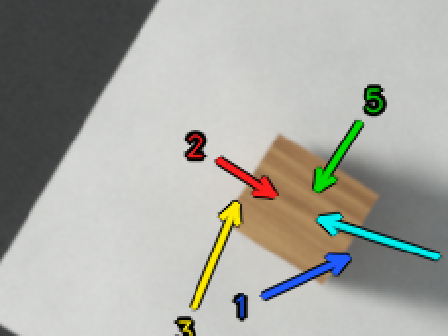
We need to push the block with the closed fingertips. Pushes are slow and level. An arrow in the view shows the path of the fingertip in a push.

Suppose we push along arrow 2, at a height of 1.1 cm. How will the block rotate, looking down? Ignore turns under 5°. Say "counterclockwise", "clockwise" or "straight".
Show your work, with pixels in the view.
The push goes from [219, 160] to [273, 194].
In the view, it goes mostly right.
The center of mass is at [301, 210].
The push's line passes through the center of mass.
Pushing right, through the center of mass, slides it with almost no turn.
Answer: straight
